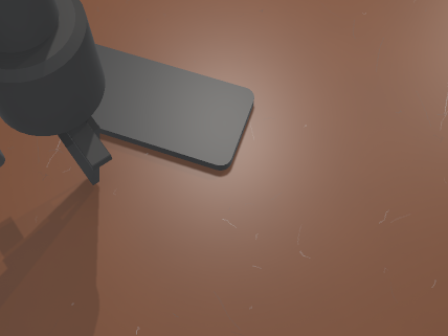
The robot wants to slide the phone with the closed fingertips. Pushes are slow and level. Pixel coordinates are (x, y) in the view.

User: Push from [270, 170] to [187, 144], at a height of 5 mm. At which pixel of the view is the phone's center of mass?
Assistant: [153, 104]

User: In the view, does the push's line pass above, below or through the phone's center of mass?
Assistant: Below it

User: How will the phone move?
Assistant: It slides, and turns clockwise by about 10° (seen from above).
